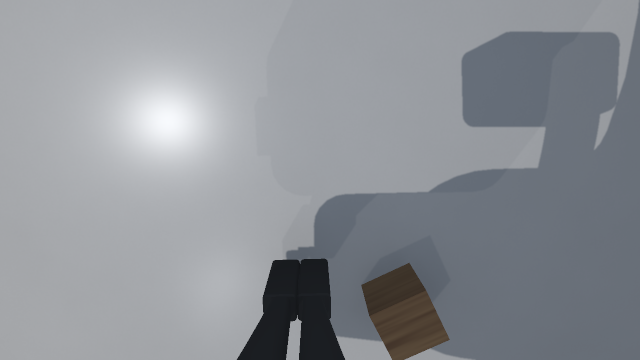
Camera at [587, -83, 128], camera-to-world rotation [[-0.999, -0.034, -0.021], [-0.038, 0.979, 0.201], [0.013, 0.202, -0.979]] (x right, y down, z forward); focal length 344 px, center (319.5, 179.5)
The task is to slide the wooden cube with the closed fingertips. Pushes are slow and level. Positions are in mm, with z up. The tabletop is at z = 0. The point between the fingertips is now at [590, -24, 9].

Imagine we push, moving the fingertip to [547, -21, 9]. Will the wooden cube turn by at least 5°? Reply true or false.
true

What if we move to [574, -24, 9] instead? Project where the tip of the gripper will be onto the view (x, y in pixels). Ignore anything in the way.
[344, 271]

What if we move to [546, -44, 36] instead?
[453, 253]

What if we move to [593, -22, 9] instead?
[292, 276]

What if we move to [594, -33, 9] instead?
[291, 248]
